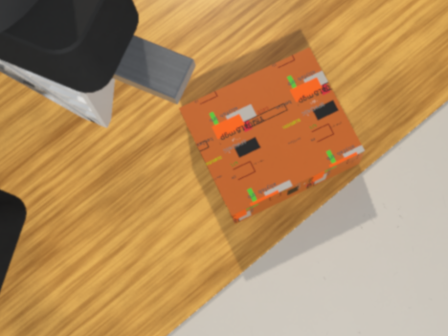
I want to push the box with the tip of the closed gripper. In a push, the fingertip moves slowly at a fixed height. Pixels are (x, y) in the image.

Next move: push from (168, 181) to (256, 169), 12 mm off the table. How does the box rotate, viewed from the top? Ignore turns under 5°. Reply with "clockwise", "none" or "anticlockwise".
anticlockwise
